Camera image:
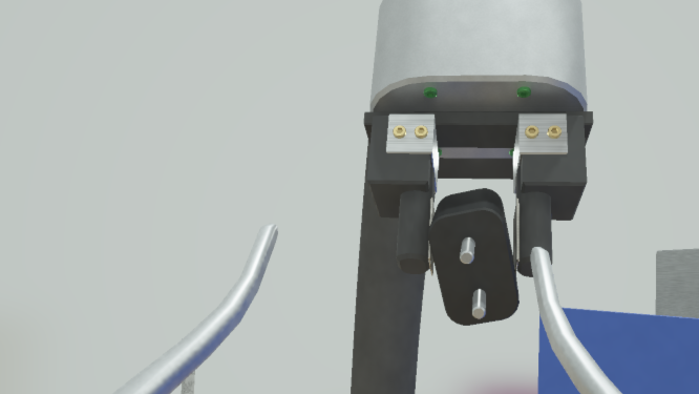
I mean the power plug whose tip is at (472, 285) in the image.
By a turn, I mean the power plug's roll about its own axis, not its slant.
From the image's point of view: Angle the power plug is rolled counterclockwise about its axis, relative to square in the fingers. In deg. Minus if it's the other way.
+12.7

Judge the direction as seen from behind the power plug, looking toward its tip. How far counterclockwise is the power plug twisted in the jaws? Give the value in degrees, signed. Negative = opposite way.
-12.7
